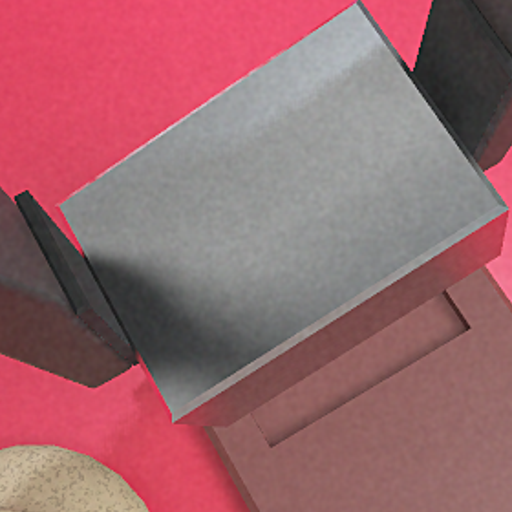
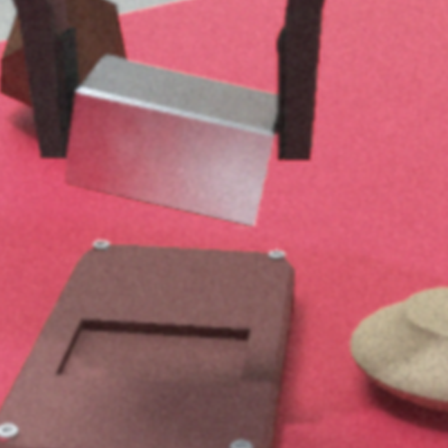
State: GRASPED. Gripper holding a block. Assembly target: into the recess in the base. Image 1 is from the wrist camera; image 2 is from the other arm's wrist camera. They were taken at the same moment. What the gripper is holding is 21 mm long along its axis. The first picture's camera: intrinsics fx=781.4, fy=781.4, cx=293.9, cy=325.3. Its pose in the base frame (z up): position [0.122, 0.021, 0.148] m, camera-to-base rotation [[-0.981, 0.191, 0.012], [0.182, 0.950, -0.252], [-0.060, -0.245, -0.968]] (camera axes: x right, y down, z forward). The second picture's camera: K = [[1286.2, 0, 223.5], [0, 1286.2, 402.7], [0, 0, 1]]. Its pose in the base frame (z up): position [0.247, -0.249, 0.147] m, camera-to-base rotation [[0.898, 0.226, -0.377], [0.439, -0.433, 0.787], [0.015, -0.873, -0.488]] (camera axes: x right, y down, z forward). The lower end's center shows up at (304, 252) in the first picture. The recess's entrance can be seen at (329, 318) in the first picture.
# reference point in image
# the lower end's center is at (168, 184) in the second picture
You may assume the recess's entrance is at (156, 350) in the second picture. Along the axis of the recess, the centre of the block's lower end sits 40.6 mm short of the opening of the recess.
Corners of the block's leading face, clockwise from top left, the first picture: (135, 250), (377, 89), (491, 254), (230, 419)
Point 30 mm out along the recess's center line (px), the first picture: (325, 265)
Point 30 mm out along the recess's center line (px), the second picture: (155, 230)
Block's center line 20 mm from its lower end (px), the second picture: (184, 95)
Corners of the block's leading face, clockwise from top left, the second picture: (93, 145), (261, 184), (250, 227), (67, 185)
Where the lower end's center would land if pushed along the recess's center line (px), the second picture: (169, 351)
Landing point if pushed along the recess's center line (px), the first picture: (315, 327)
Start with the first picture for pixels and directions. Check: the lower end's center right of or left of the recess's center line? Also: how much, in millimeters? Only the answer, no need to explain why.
Left, 2.5 mm
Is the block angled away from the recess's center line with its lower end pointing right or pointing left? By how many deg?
Right, 9 degrees
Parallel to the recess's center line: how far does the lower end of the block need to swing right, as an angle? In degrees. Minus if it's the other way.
-9
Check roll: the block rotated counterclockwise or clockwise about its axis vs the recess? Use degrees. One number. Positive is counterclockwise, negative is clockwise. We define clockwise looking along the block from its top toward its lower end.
0
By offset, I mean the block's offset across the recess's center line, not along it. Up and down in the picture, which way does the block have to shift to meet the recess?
Up
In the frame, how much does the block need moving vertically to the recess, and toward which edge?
1.7 mm, toward the top edge
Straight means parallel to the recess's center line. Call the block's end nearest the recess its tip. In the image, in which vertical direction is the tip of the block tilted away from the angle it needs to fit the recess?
Up
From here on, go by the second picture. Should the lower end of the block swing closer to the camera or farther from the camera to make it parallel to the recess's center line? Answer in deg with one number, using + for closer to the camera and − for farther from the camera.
+1
